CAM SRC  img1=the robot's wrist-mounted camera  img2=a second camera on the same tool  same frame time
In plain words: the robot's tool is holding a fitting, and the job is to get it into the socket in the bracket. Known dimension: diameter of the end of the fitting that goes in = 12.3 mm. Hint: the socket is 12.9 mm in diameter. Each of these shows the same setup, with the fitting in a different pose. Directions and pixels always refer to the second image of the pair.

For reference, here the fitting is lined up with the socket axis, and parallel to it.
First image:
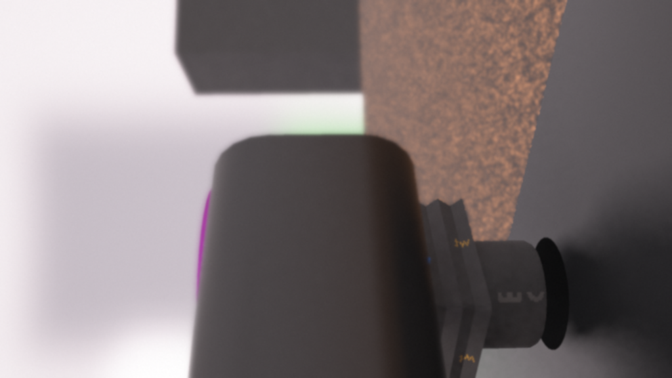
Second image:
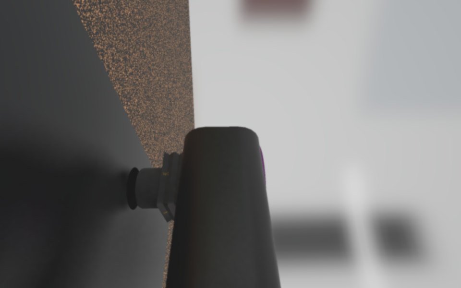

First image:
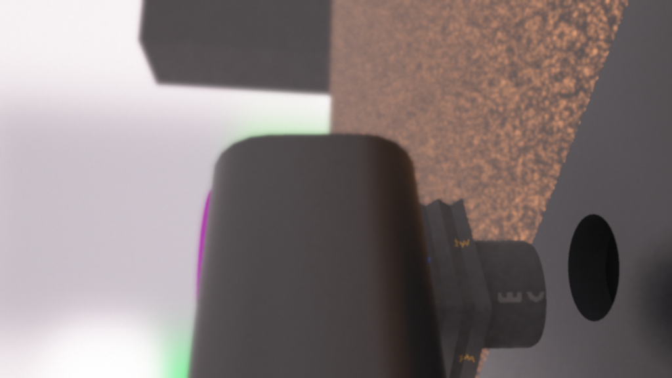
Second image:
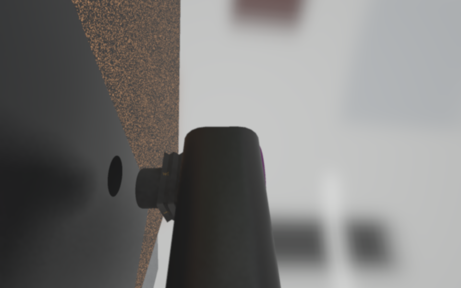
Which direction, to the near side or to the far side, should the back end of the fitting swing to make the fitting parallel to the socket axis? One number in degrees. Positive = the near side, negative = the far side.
-4

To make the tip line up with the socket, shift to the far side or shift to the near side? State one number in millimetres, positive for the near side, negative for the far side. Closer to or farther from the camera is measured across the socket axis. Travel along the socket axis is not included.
-2.2

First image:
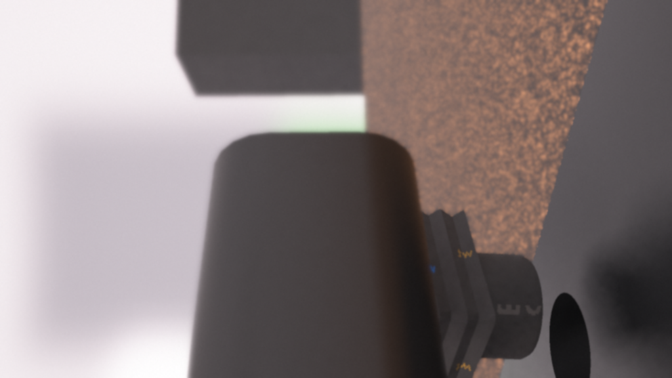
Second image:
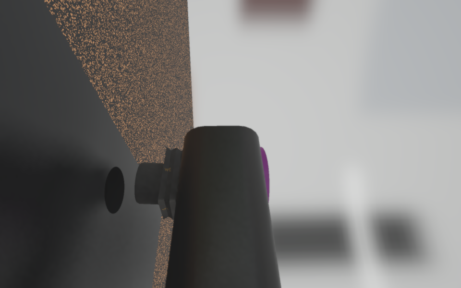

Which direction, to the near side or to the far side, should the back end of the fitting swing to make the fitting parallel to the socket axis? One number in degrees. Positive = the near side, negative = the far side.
5

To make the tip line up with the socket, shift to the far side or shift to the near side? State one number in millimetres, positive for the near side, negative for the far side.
4.5
